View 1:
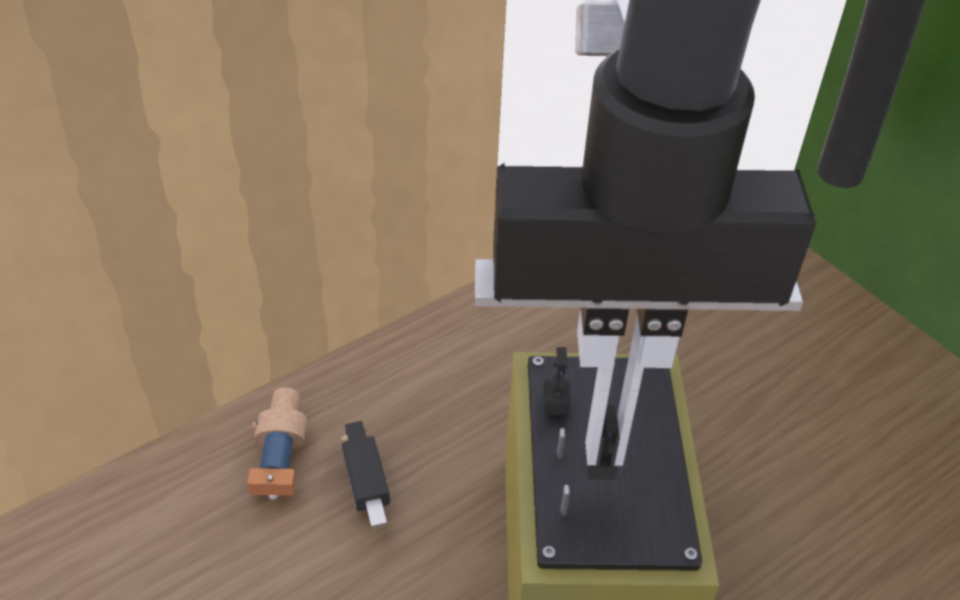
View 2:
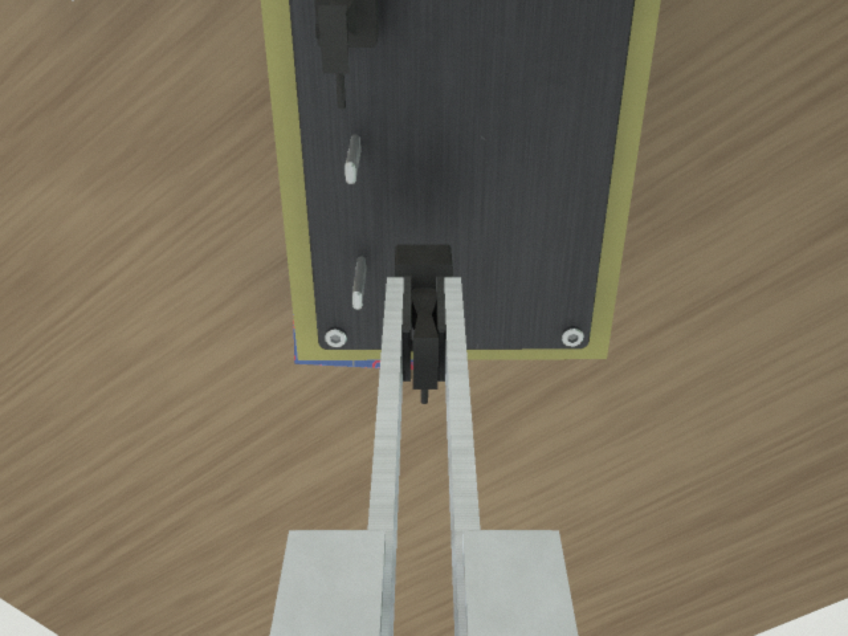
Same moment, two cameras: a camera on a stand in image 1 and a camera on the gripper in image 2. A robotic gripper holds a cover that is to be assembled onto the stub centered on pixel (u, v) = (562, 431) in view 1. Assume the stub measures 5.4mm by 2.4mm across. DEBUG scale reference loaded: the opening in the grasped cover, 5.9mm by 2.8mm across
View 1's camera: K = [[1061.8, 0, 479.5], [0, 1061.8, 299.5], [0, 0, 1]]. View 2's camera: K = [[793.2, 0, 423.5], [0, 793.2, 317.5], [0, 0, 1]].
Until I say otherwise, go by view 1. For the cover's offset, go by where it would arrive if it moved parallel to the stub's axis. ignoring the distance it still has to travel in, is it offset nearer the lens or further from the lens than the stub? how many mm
nearer the lens, 20.4 mm
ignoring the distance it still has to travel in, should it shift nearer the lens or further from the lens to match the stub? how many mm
further from the lens, 20.4 mm
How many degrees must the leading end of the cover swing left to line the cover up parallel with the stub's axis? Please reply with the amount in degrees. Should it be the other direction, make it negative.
0
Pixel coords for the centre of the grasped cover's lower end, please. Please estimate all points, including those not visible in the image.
(600, 466)
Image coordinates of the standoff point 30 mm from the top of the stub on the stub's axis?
(568, 394)
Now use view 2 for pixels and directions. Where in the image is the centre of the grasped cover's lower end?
(422, 274)
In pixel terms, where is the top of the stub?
(350, 174)
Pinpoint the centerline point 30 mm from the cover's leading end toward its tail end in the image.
(424, 339)
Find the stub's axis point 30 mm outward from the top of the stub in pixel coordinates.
(339, 231)
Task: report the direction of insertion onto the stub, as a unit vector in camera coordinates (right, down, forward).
[-0.01, -0.53, 0.85]
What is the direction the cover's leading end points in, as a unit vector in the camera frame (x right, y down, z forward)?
[-0.01, -0.51, 0.86]
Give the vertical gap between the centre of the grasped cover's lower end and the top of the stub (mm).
4.1 mm
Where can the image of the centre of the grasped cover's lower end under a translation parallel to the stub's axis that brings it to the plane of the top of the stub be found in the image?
(422, 266)
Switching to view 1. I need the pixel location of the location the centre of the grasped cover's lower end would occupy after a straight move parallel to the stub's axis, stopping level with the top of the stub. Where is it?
(599, 471)
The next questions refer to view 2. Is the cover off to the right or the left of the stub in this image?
The right
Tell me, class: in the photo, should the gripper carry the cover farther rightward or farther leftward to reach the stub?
It should carry it farther leftward.
